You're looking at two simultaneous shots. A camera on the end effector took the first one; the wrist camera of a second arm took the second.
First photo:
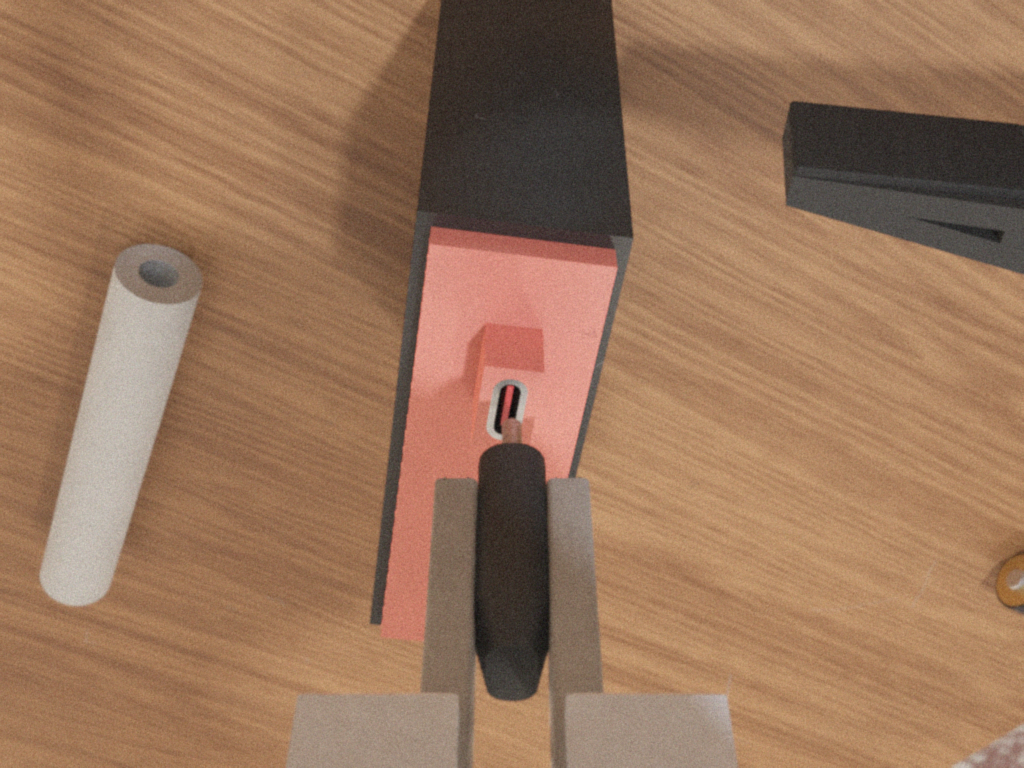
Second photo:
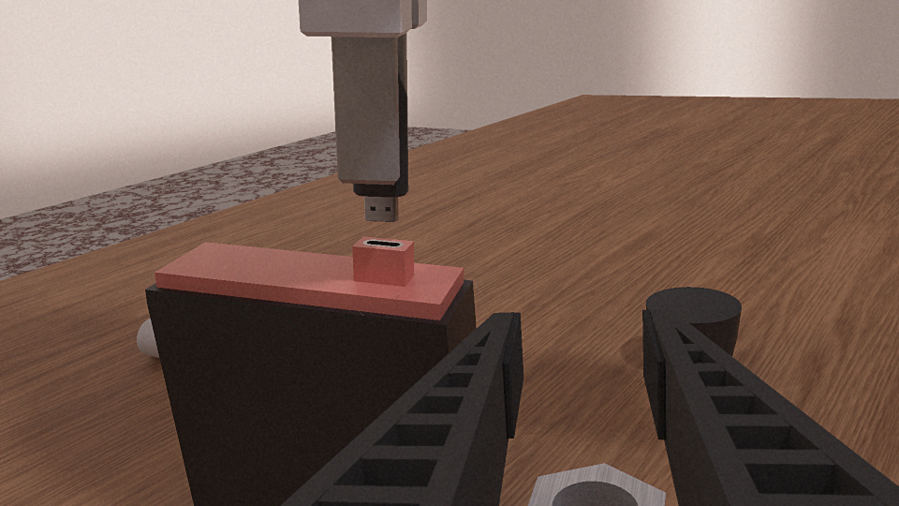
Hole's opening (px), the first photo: (506, 409)
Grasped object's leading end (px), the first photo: (511, 442)
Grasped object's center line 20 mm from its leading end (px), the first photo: (511, 559)
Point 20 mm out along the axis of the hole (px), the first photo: (506, 519)
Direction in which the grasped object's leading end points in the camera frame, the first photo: [0.00, -0.62, 0.78]
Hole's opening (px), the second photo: (383, 243)
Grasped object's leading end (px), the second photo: (381, 220)
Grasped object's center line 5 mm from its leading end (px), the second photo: (381, 200)
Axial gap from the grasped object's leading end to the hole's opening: 6 mm
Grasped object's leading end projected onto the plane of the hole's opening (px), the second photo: (382, 244)
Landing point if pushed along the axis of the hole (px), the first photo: (511, 410)
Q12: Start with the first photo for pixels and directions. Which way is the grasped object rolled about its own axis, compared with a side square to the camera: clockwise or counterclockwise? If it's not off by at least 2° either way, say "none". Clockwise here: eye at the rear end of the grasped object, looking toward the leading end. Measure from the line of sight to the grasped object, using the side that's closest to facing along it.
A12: none
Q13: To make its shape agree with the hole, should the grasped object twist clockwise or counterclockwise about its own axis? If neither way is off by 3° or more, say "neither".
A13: Clockwise
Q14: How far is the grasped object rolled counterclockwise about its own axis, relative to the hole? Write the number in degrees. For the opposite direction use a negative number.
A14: 8
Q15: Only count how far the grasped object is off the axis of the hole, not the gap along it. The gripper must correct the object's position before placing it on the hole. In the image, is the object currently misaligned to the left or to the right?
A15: To the right
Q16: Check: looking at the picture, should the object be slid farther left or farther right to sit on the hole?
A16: Farther left
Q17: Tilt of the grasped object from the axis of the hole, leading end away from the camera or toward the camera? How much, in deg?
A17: 0°
